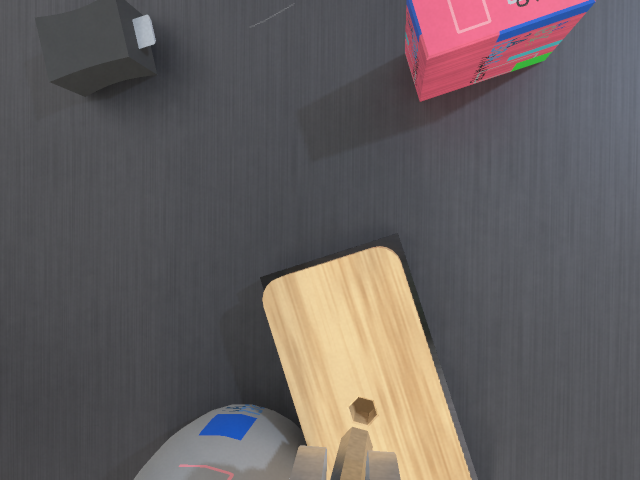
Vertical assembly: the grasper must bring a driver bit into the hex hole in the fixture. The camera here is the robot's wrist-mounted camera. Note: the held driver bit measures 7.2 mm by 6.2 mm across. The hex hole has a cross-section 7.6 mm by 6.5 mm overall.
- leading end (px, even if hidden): (357, 441)
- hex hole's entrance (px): (362, 411)
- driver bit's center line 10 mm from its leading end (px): (353, 462)
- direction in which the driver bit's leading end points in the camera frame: [0.15, -0.01, 0.99]
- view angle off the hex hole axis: 21°
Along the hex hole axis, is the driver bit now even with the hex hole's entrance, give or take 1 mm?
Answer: no
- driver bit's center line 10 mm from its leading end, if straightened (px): (353, 462)
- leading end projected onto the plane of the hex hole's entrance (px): (363, 411)
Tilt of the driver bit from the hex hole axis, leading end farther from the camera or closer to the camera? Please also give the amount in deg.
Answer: 0°
